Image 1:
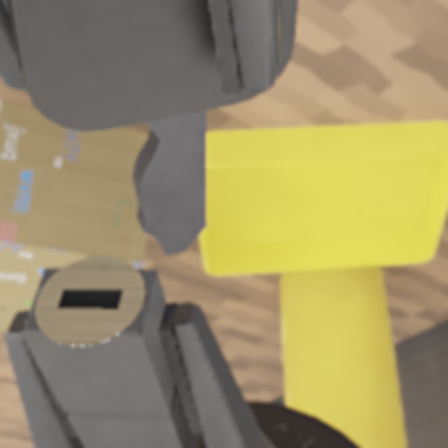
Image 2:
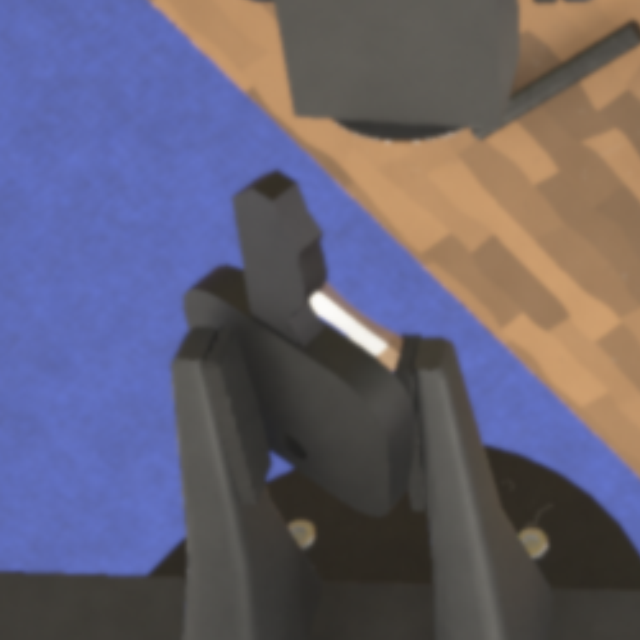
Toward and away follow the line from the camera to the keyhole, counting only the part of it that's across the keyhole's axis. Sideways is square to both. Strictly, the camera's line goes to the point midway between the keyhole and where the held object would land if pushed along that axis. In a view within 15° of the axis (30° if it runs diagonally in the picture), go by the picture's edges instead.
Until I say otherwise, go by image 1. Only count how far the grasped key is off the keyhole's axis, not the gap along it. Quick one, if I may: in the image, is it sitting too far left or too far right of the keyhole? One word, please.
right
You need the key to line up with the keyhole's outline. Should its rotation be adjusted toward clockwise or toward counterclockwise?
It should be adjusted toward clockwise.
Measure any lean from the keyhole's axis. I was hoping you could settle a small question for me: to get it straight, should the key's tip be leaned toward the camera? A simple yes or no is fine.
No
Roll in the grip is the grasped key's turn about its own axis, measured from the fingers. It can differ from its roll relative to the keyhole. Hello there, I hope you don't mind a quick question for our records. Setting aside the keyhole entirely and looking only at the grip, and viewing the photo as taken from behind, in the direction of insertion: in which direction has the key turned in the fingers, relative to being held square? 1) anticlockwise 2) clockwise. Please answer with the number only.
1
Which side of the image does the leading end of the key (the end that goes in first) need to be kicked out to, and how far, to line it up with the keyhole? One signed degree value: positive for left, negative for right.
-9°
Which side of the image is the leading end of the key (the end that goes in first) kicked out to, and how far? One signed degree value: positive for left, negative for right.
9°
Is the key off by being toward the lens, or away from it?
Toward the lens, 5 mm.
